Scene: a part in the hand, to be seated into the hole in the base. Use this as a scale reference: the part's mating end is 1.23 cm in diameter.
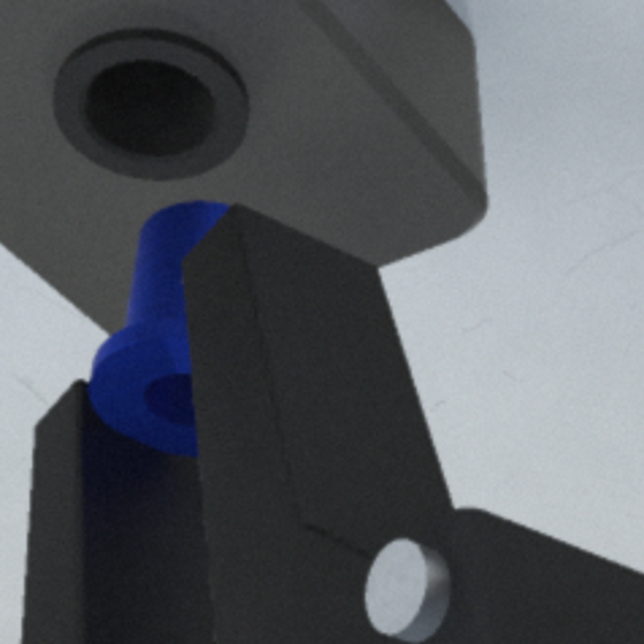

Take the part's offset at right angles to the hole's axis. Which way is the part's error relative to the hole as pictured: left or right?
Right

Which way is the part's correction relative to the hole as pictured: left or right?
Left

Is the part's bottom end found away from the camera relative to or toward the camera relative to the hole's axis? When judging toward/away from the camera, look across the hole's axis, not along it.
away

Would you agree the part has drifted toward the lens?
No
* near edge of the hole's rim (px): (155, 64)
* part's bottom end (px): (206, 246)
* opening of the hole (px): (149, 113)
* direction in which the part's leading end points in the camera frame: [0.14, -0.68, 0.72]
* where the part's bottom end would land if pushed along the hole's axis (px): (216, 155)
